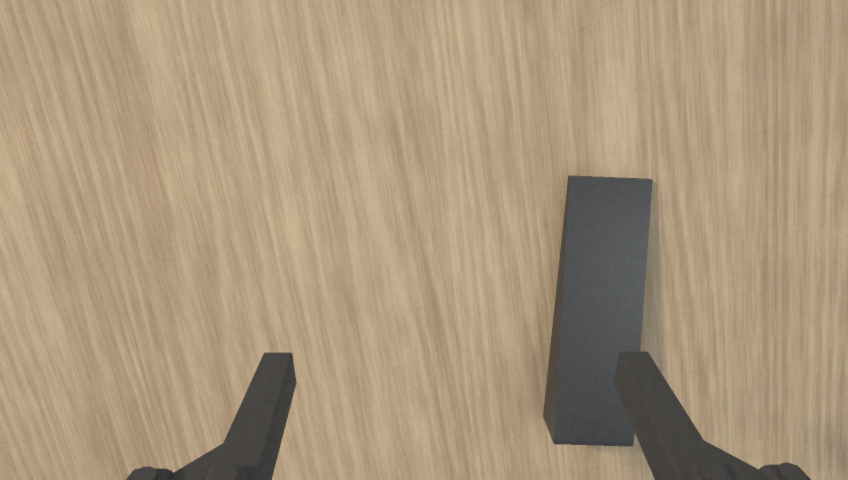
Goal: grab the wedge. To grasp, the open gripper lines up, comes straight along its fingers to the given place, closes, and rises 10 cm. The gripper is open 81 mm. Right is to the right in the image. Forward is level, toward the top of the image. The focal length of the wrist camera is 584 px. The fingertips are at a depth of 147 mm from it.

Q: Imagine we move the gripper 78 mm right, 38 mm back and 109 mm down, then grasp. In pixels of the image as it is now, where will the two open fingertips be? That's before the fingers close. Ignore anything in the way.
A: (521, 333) and (700, 332)

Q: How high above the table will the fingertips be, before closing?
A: 10 mm

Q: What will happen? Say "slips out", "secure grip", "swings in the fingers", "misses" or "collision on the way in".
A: secure grip

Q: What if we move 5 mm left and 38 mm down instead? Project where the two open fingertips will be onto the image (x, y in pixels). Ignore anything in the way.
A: (301, 313) and (559, 312)

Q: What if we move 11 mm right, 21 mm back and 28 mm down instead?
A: (353, 390) and (616, 389)

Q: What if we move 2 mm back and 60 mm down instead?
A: (329, 295) and (559, 295)
